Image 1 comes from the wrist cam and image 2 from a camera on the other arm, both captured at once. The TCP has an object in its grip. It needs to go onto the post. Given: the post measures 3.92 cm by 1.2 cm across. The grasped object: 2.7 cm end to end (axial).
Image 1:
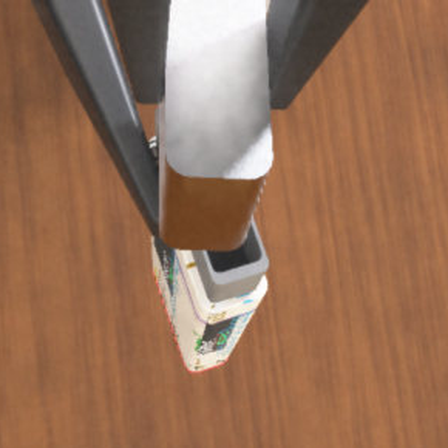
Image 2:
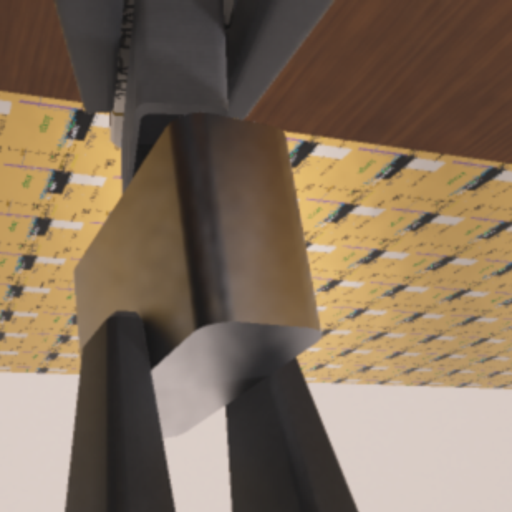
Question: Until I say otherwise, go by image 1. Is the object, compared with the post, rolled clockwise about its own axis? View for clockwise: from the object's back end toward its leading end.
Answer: Yes

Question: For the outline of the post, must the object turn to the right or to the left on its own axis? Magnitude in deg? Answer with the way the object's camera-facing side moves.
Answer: 18° right

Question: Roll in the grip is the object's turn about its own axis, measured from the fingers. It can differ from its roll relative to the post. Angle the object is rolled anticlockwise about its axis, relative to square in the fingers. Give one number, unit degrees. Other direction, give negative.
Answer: 0

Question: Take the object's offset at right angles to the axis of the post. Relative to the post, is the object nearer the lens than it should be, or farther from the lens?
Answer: Farther

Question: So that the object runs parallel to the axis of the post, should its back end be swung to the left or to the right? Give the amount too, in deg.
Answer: 1° left

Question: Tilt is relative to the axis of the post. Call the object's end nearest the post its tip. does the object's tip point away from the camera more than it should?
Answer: no

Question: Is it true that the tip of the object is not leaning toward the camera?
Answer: No
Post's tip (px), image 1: (211, 187)
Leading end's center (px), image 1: (201, 145)
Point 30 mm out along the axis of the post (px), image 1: (223, 117)
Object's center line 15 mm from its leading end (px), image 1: (209, 98)
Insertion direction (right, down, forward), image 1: [-0.07, 0.13, 0.99]
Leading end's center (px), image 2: (167, 213)
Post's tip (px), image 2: (167, 179)
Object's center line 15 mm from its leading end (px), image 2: (178, 310)
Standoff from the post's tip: 8.3 mm
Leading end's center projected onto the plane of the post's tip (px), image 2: (166, 160)
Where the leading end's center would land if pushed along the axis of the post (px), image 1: (199, 163)
